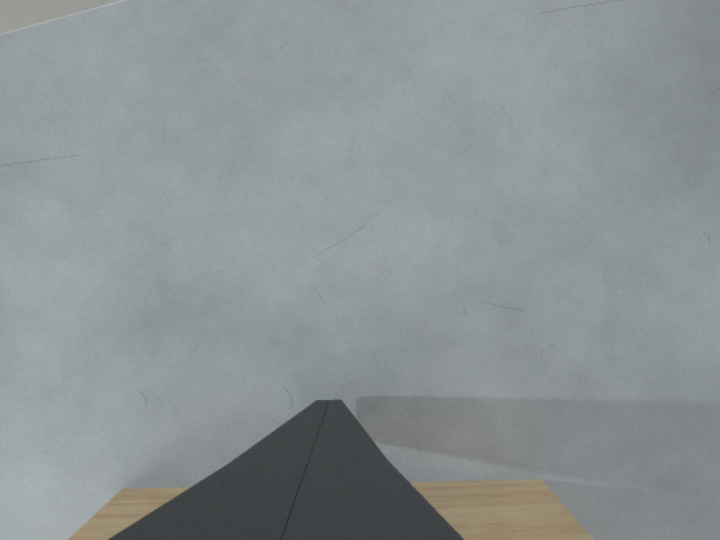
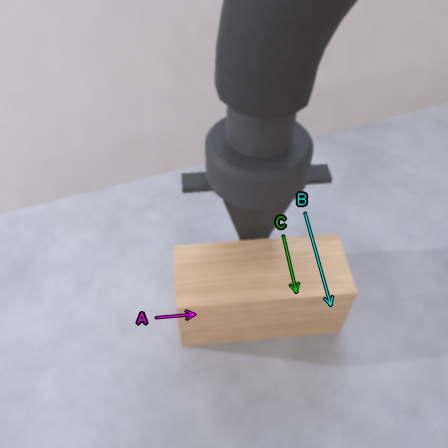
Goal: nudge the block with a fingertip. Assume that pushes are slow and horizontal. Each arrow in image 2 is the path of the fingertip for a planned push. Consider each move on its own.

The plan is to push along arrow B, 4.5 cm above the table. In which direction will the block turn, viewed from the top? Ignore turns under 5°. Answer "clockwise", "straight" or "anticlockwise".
clockwise

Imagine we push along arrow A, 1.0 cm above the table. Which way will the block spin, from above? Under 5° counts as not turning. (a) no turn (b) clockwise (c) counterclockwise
a

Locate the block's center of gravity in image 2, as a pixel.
(259, 290)
